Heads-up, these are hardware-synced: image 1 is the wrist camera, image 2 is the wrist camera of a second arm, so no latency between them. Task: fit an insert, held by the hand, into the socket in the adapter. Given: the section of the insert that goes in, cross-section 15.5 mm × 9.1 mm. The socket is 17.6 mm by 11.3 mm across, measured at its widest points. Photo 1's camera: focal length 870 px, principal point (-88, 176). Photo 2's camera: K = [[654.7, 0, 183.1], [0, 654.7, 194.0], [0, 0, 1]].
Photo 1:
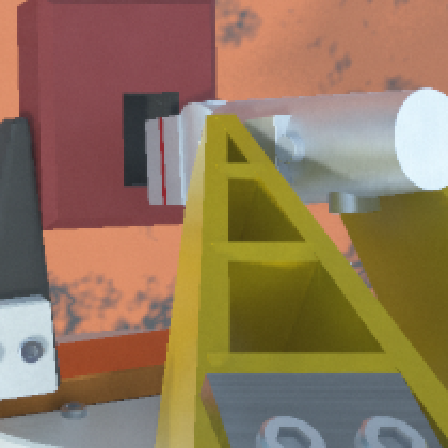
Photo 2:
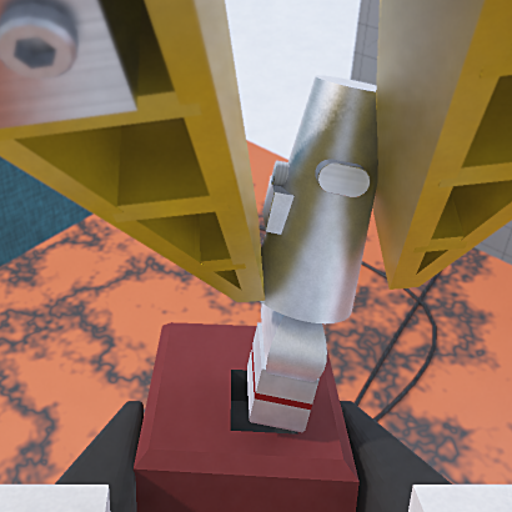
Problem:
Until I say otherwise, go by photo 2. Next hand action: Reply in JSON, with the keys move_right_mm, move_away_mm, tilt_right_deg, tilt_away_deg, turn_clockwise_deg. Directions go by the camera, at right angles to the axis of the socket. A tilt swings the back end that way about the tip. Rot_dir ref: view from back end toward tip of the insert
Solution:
{"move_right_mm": -1.9, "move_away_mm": 4.2, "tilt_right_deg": -10, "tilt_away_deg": -4, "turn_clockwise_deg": 0}

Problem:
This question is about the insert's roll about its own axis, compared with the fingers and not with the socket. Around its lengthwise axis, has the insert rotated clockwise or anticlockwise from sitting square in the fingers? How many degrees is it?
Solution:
2.4° anticlockwise
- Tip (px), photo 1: (167, 162)
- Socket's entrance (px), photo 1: (151, 139)
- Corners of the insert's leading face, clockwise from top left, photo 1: (145, 123), (184, 122), (188, 201), (148, 202)
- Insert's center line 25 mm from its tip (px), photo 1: (261, 154)
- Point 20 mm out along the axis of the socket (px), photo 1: (203, 136)
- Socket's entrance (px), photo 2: (262, 399)
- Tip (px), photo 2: (273, 400)
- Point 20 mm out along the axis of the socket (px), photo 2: (267, 300)
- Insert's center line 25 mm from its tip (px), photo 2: (307, 268)
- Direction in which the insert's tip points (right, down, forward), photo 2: [-0.18, 0.94, 0.29]
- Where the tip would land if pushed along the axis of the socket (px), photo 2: (272, 415)
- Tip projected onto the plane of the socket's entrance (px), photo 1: (159, 162)

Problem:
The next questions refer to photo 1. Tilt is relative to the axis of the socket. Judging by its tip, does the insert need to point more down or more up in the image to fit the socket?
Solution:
up

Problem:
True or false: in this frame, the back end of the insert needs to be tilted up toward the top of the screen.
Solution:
False
